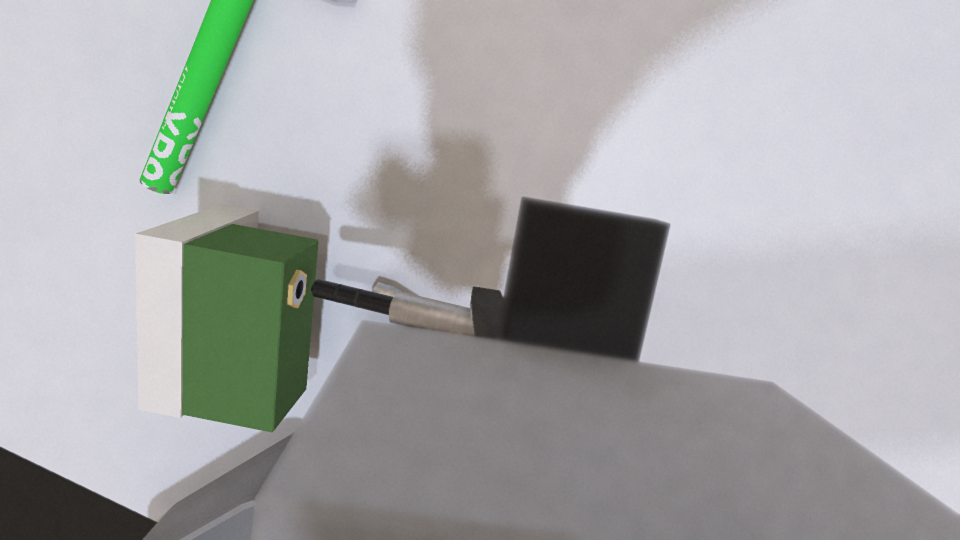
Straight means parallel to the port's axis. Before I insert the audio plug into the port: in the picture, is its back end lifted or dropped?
Dropped
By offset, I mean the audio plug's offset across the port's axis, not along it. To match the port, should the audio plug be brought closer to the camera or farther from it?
Farther
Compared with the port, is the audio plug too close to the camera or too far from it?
Too close
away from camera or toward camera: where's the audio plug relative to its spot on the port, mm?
toward camera, 4.3 mm
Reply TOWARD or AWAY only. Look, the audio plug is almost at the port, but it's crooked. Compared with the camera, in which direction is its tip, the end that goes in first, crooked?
AWAY
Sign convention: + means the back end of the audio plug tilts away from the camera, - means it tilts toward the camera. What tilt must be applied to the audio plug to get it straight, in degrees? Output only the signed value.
+9
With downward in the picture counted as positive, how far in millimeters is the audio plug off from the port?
-1.7 mm
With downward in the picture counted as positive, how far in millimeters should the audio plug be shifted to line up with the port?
+1.7 mm
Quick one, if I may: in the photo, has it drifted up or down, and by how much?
Up, 1.7 mm
